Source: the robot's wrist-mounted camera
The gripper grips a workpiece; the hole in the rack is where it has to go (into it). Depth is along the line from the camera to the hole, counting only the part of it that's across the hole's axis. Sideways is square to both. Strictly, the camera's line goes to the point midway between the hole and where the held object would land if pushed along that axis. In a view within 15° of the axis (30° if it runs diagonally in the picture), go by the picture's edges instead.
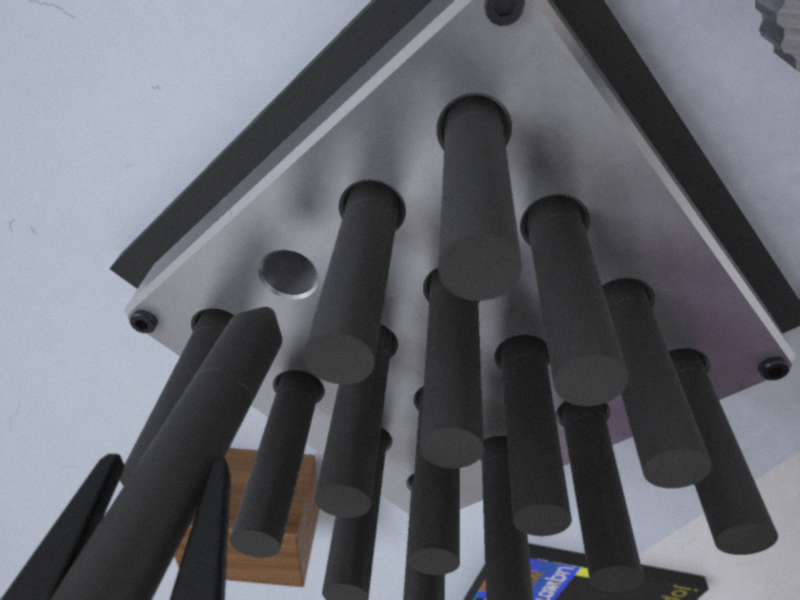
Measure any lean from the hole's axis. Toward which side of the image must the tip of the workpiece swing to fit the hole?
Left
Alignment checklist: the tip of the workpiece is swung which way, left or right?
right
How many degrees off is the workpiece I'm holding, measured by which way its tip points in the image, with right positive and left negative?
6°
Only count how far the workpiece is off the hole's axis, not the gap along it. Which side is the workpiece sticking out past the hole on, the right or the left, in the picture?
left
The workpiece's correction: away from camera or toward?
Away from the camera.
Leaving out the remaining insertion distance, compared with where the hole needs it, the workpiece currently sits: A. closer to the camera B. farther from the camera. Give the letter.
A
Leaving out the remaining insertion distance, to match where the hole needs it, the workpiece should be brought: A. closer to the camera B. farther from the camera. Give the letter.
B
